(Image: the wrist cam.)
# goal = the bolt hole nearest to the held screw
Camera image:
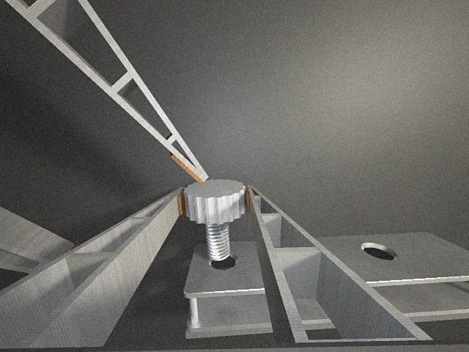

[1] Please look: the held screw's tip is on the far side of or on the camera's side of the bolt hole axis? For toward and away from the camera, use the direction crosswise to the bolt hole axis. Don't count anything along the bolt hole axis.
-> far side
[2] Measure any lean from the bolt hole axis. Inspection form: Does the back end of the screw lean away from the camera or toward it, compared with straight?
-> The back end leans 2° toward the camera.
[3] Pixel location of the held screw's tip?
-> (218, 253)
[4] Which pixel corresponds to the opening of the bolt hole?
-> (223, 259)
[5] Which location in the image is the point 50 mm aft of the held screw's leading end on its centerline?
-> (215, 200)
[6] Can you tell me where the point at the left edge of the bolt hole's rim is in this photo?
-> (210, 260)
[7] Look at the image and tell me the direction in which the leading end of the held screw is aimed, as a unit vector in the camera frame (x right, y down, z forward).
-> [0.03, 0.97, 0.25]
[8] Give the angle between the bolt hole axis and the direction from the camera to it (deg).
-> 53 degrees
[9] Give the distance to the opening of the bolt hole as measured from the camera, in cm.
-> 16.8 cm
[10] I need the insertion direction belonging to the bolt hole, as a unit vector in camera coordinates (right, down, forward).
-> [0.03, 0.98, 0.21]
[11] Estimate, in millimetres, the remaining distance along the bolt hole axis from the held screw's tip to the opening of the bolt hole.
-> 3.1 mm
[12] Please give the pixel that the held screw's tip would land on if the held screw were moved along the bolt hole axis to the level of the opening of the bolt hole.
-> (218, 256)
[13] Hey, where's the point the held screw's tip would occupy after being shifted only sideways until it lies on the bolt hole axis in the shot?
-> (223, 256)
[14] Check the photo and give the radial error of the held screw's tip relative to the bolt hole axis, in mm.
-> 5.4 mm
